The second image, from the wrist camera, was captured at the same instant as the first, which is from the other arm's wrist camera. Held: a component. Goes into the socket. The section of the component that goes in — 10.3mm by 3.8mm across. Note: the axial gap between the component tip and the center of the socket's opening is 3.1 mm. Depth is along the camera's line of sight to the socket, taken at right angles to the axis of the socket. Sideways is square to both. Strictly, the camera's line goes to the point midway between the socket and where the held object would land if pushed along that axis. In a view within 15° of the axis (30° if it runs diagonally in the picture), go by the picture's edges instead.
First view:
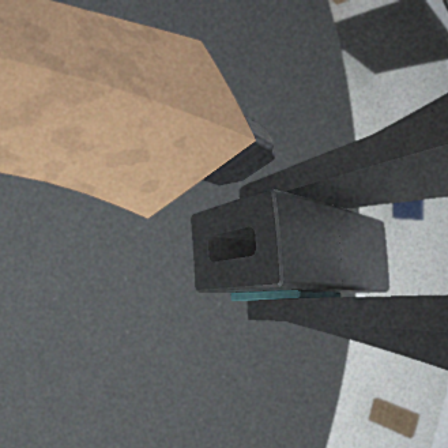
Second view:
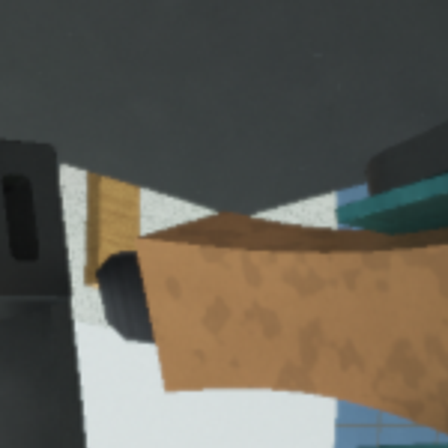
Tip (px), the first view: x=254, y=162
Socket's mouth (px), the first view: x=230, y=245
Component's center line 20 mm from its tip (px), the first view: x=145, y=119
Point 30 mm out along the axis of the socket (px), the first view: x=42, y=233
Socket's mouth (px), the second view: x=21, y=217
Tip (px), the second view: x=108, y=295
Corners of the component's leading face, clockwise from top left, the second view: x=94, y=269, x=110, y=264, x=122, y=320, x=106, y=326
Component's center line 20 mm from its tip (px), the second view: x=225, y=301
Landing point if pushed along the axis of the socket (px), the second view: x=94, y=299
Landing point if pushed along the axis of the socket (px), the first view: x=268, y=166
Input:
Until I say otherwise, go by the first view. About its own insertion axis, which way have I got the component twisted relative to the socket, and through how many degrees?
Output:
Counterclockwise, through 16 degrees.
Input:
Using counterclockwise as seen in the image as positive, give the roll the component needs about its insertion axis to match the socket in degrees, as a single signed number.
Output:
-16
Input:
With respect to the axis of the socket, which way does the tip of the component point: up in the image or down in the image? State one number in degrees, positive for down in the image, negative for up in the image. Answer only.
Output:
4
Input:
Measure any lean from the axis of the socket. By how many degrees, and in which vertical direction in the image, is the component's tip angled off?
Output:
4° down
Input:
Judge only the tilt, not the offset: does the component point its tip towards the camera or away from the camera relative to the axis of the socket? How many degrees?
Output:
10 degrees away
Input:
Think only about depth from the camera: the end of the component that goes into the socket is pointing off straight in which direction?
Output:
Away from the camera
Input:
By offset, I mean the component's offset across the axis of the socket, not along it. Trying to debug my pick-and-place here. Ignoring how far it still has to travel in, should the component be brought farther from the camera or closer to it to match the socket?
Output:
Farther
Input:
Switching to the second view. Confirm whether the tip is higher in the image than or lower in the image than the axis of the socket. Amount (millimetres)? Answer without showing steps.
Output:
12 mm lower
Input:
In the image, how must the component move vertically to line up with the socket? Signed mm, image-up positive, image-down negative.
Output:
+12 mm
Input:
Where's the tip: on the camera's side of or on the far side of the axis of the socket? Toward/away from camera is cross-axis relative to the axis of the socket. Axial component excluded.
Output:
Far side
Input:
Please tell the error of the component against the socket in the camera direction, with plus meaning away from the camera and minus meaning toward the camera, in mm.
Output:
+6 mm
